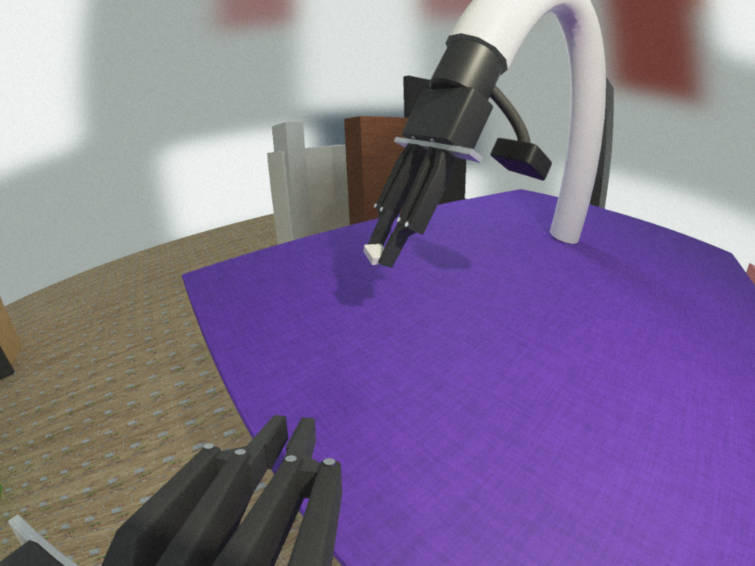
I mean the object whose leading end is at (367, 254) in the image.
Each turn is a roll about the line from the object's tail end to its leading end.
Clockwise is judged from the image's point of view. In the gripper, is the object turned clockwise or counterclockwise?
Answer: Clockwise
